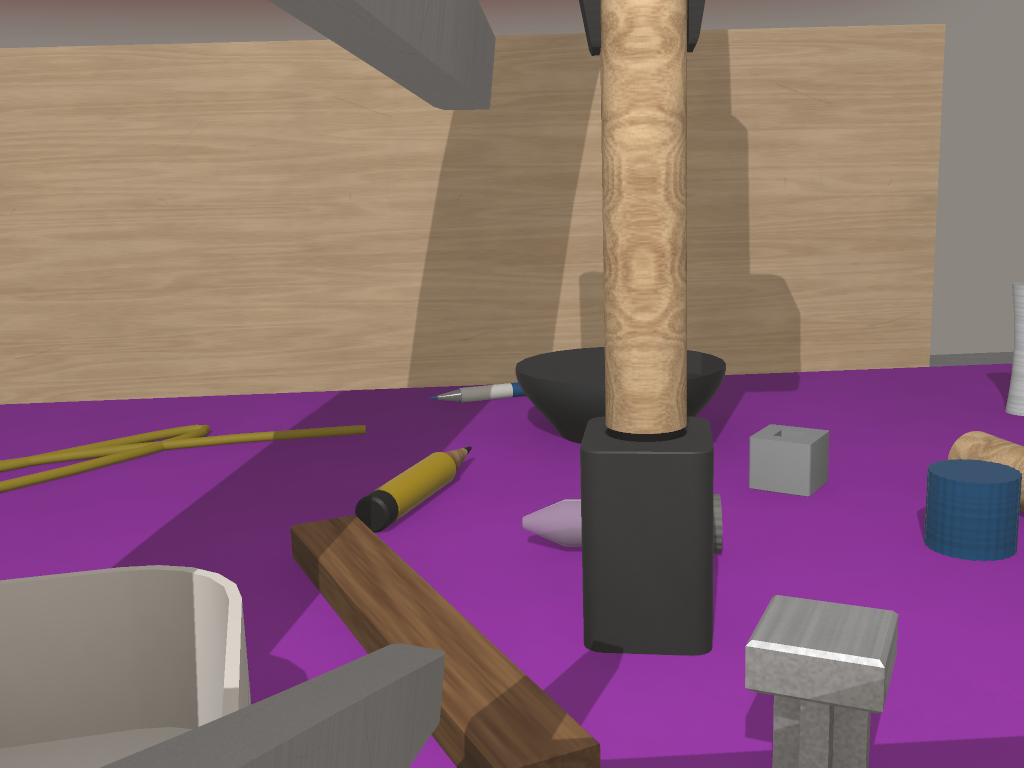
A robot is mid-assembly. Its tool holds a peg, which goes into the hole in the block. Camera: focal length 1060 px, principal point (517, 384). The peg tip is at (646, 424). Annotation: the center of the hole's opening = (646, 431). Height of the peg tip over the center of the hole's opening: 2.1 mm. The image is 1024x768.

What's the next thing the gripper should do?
It's lined up and straight, so guide it straight in.
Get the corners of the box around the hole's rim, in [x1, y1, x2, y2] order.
[605, 422, 687, 441]
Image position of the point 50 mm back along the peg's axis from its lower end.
(644, 234)
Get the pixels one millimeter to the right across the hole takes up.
3.8
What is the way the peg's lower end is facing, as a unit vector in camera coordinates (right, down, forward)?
[0.03, 0.98, 0.20]
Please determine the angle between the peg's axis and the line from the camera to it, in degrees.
76°
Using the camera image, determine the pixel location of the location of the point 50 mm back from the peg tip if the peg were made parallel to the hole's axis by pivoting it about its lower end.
(644, 234)
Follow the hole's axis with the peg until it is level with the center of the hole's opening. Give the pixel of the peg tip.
(646, 431)
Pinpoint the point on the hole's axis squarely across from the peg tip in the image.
(645, 423)
